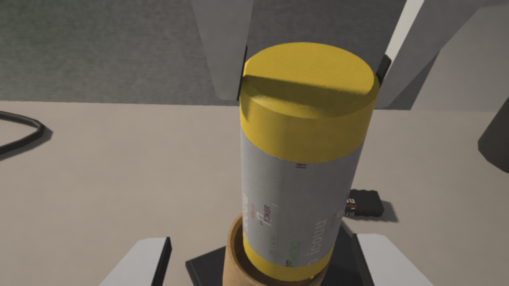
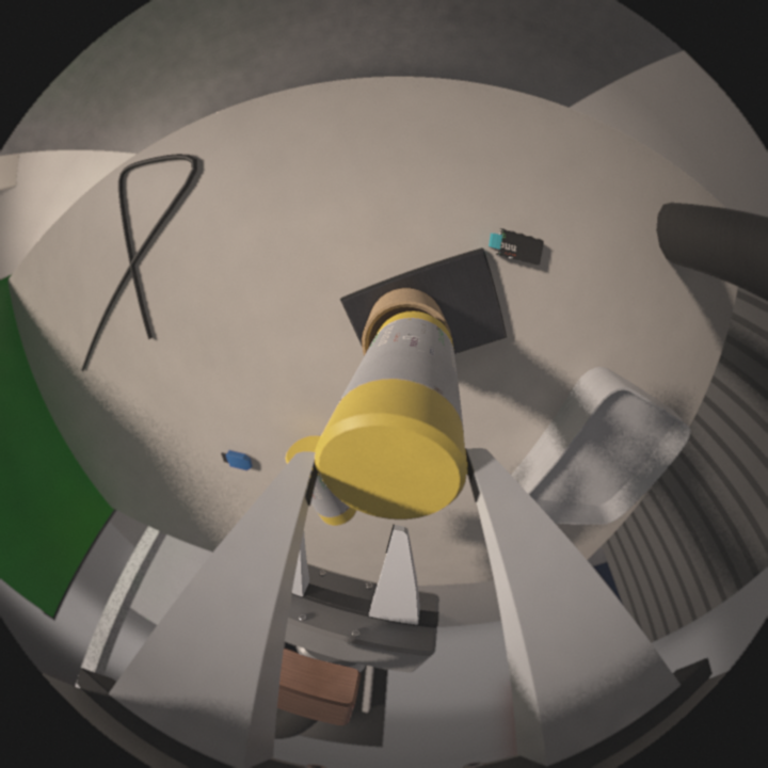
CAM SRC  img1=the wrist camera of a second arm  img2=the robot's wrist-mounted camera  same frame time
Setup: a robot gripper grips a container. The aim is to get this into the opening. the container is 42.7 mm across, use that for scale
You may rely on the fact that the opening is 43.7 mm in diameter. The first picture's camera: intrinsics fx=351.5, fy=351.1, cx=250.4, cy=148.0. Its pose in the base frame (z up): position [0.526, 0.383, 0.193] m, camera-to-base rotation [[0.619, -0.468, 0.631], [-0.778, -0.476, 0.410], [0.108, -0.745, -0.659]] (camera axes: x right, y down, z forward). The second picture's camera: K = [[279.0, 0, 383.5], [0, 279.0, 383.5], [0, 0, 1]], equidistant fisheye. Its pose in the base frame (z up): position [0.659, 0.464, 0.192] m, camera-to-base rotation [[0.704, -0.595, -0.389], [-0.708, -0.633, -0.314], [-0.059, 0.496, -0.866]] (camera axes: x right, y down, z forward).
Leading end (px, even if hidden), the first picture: (287, 241)
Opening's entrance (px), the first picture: (278, 243)
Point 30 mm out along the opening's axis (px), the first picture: (290, 204)
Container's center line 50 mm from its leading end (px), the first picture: (296, 169)
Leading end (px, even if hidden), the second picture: (414, 348)
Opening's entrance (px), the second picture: (407, 345)
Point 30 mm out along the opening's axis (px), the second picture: (408, 370)
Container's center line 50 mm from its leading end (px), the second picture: (404, 396)
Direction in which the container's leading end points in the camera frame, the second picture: [0.17, -0.49, 0.85]
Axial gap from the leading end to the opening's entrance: 2.3 mm
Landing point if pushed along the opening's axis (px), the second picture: (413, 346)
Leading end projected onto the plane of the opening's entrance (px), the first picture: (286, 243)
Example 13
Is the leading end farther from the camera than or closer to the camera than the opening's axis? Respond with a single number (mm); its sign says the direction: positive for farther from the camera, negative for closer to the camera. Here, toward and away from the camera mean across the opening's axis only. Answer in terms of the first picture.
+1.2
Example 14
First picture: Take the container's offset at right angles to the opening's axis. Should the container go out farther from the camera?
No
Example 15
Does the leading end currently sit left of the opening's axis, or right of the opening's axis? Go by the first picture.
Right
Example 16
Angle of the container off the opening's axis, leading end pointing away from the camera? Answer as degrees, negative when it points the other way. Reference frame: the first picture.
+3
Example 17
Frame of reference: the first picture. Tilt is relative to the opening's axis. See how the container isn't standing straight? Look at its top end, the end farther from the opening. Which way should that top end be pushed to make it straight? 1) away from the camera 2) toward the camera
1
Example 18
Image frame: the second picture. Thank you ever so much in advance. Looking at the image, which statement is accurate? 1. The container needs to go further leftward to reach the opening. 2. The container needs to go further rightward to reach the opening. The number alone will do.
1
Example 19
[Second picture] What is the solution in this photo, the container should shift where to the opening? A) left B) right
A
